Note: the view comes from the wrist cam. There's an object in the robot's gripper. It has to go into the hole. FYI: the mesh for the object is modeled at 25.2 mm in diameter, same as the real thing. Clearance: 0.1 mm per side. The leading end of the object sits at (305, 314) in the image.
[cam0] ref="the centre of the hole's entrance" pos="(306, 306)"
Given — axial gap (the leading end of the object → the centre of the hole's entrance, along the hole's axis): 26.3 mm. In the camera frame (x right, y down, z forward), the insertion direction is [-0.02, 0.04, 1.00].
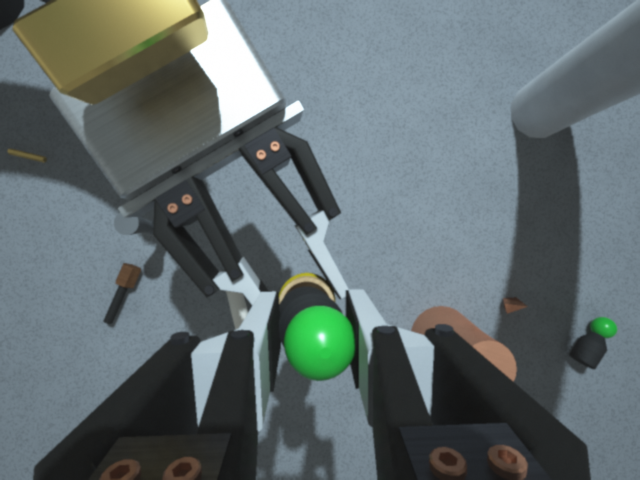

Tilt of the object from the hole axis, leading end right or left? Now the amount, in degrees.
7° left
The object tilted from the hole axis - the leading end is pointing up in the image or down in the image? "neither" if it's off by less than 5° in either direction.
neither
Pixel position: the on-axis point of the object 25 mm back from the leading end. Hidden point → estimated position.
(312, 327)
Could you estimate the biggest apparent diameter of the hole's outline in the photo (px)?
49
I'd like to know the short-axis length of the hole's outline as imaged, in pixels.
49
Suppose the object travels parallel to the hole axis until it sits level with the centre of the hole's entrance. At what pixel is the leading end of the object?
(306, 306)
